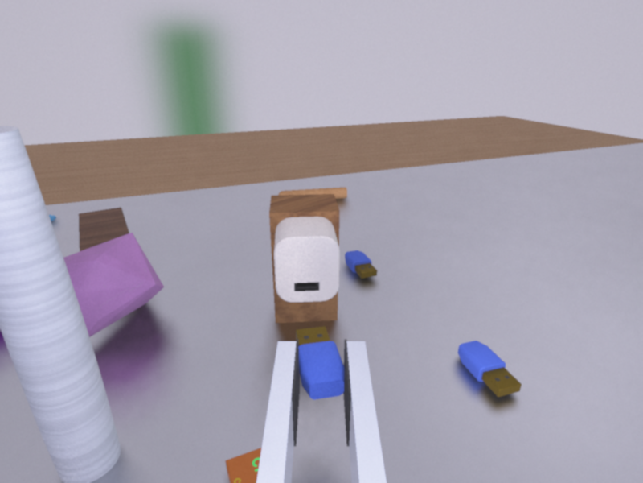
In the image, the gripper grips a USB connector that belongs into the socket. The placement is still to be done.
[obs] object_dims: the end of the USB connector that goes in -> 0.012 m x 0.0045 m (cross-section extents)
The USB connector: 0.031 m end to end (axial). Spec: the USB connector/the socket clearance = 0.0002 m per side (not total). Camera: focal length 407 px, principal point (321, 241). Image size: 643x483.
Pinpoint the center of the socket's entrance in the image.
(306, 286)
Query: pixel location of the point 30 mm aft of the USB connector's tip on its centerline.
(326, 386)
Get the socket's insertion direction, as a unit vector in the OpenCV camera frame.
[-0.08, -0.41, 0.91]
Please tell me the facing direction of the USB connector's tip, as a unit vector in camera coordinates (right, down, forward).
[-0.20, -0.41, 0.89]
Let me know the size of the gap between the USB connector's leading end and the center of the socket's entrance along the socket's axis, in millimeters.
39.3 mm
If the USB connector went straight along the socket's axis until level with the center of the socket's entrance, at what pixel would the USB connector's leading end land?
(306, 282)
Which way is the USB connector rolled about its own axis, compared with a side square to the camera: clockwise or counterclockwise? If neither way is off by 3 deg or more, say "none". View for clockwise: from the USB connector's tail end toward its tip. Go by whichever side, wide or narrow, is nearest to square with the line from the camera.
clockwise
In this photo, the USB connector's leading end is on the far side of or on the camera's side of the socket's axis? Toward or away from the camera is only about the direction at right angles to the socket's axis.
camera's side
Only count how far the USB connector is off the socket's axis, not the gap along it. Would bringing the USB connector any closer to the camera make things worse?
Yes
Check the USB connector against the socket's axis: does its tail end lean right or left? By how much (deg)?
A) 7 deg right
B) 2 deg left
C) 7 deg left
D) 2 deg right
A
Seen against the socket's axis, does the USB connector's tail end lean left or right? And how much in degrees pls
right, 7 deg
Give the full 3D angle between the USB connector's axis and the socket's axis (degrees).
7 deg
